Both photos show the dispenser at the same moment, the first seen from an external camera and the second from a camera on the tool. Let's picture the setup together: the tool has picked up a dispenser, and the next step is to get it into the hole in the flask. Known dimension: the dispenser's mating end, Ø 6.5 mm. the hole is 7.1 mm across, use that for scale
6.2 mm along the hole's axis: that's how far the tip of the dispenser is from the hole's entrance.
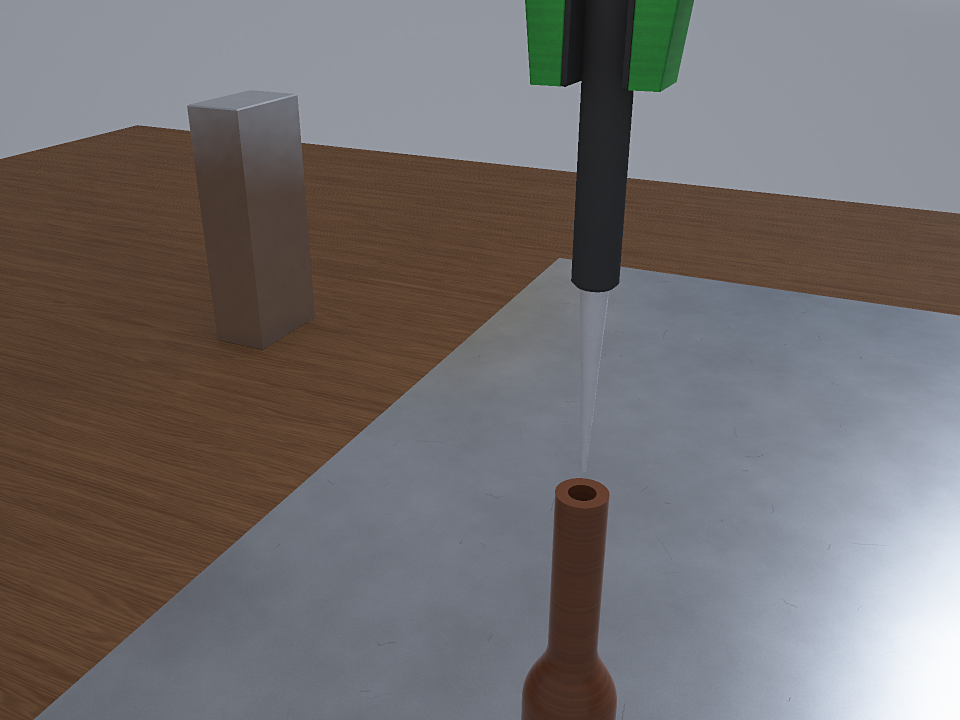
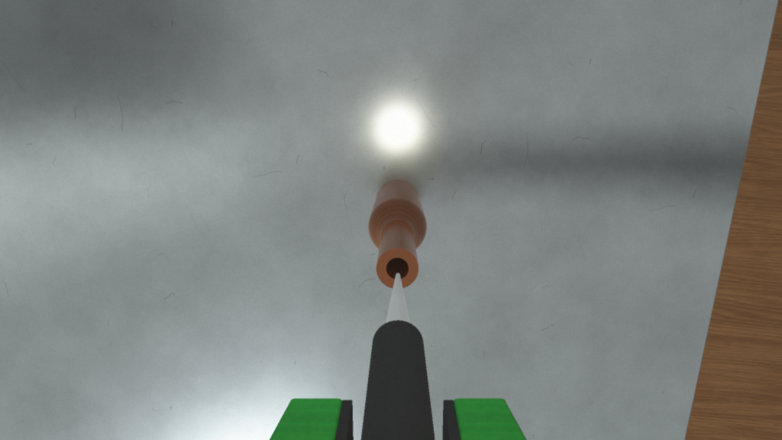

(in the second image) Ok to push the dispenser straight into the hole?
Yes. It's lined up and straight, so guide it straight in.
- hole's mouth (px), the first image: (582, 492)
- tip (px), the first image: (583, 470)
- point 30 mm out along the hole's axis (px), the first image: (589, 383)
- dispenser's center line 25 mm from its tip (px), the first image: (588, 378)
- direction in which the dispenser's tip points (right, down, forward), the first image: [0.00, 0.90, 0.43]
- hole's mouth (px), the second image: (397, 268)
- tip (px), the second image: (397, 275)
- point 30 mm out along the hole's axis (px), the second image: (397, 301)
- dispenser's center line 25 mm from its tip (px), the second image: (397, 303)
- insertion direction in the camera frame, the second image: [0.00, -0.18, 0.98]
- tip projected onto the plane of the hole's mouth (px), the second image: (397, 269)
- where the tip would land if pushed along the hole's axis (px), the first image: (581, 492)
